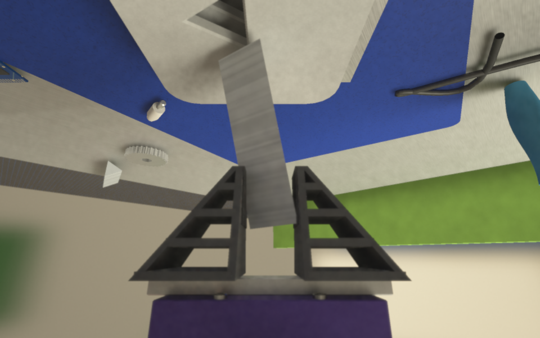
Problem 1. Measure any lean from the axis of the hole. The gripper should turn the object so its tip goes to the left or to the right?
So the tip goes to the right.
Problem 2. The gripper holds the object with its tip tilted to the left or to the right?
The tip is tilted to the left.
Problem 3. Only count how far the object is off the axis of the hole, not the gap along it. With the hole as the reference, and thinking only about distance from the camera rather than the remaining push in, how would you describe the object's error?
Further from the camera than the target
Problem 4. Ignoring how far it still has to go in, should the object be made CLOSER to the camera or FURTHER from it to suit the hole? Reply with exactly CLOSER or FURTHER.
CLOSER
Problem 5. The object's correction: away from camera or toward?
Toward the camera.
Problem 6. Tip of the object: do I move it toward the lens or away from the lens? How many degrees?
Away from the lens, 11.8°
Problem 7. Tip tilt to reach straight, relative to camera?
11.8° away from the camera.
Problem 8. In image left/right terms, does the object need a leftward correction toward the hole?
Yes
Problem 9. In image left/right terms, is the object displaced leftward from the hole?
No
